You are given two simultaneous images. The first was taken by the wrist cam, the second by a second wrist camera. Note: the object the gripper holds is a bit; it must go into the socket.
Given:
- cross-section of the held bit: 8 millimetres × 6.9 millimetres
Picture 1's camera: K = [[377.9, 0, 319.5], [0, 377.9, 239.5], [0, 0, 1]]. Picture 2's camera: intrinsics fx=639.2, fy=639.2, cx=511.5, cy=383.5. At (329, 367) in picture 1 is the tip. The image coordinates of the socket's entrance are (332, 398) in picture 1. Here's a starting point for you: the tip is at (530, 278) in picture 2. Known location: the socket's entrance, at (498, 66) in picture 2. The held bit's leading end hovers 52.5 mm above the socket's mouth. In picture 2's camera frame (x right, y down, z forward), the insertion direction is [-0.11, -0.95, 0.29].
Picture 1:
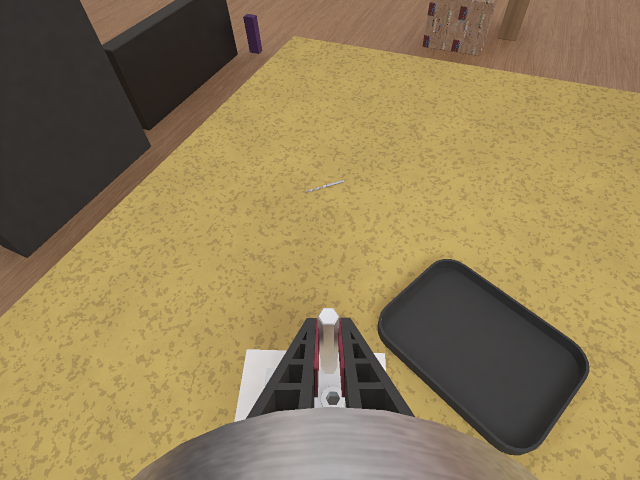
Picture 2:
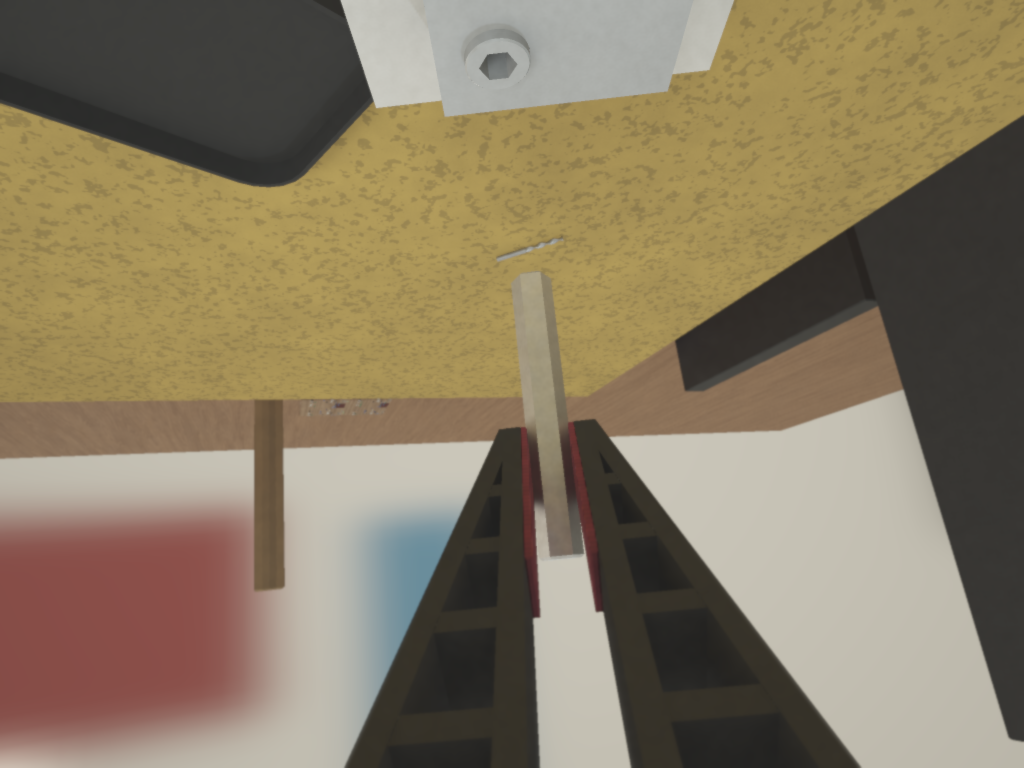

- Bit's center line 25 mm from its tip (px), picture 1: (328, 346)
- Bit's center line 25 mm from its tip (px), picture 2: (544, 398)
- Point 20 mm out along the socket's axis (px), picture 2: (508, 141)
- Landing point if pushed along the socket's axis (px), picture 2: (502, 65)
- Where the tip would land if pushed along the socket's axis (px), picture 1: (331, 398)
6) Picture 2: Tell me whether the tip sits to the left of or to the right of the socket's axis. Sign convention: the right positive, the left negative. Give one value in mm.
0.9
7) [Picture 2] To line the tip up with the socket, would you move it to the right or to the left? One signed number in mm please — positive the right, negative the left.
-0.9
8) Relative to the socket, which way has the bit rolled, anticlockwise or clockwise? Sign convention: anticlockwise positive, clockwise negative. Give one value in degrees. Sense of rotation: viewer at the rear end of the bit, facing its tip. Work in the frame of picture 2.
3
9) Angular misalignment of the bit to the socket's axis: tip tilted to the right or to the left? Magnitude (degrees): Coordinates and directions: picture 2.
1° right
